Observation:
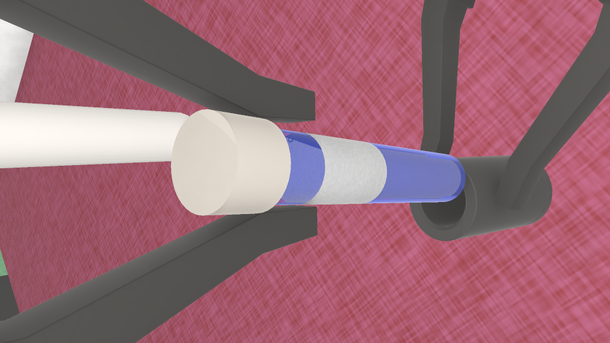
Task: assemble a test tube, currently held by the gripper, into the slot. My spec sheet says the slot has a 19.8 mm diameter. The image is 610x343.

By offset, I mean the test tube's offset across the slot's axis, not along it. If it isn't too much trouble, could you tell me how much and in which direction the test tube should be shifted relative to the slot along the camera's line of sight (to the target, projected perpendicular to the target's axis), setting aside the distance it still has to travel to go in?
5 mm away from the camera
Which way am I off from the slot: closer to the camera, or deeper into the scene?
Closer to the camera.
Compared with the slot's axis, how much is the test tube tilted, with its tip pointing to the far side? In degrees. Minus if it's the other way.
13
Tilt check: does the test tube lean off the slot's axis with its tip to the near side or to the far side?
far side
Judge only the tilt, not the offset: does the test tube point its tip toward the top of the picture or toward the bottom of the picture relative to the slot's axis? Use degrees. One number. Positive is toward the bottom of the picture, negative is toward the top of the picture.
3
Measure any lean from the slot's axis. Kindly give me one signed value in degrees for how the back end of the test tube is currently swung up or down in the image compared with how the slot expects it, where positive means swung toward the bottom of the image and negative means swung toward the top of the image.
-3°
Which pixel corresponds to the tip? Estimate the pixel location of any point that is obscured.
(443, 178)
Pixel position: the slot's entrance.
(440, 199)
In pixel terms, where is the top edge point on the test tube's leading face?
(441, 156)
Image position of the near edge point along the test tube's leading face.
(464, 175)
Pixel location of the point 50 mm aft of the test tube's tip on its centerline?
(363, 172)
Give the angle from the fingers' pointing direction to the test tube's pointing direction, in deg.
7°
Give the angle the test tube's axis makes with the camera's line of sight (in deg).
25°
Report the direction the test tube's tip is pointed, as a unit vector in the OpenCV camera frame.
[0.64, 0.04, 0.76]
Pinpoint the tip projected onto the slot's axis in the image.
(434, 200)
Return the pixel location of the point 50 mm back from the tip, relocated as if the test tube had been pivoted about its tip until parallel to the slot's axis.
(334, 186)
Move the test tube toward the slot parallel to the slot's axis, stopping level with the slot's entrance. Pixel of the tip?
(449, 177)
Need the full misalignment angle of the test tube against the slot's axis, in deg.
13°
